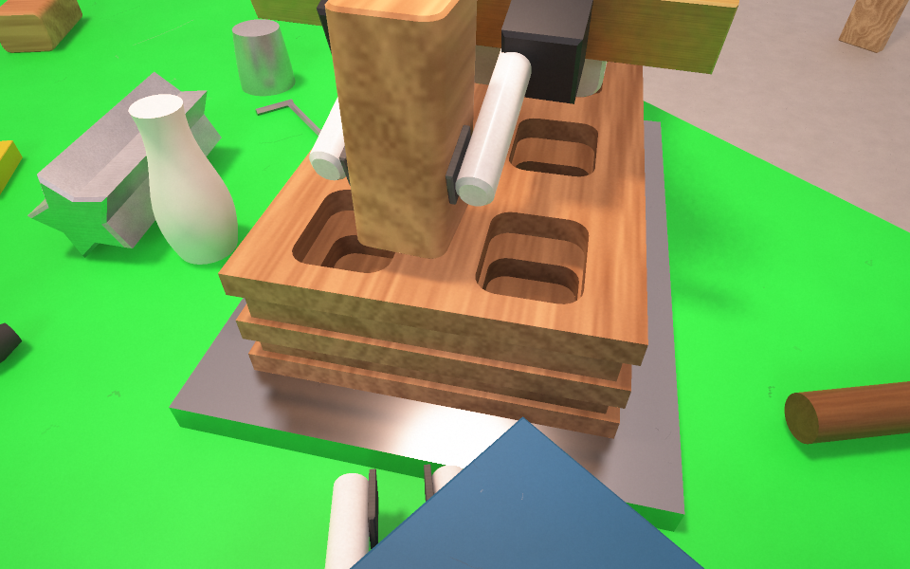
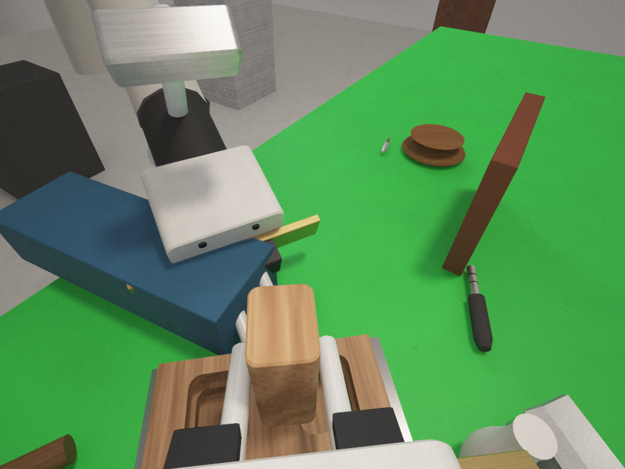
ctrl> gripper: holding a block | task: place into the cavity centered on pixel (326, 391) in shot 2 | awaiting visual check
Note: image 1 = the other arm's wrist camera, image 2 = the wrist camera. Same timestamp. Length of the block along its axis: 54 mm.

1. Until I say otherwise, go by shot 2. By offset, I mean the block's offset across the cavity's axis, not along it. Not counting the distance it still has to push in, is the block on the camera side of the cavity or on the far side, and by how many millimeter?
On the camera side, 2.2 mm.
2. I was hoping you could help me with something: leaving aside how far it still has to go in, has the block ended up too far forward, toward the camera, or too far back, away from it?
forward
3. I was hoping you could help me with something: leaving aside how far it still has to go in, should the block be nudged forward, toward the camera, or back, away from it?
back
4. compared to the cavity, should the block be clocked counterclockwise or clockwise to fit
counterclockwise
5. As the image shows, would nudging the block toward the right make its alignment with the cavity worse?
No
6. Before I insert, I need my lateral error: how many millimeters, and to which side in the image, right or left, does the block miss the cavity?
17.0 mm, left
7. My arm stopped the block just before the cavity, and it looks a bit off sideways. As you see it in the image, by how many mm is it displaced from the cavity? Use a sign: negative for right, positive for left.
+17.0 mm
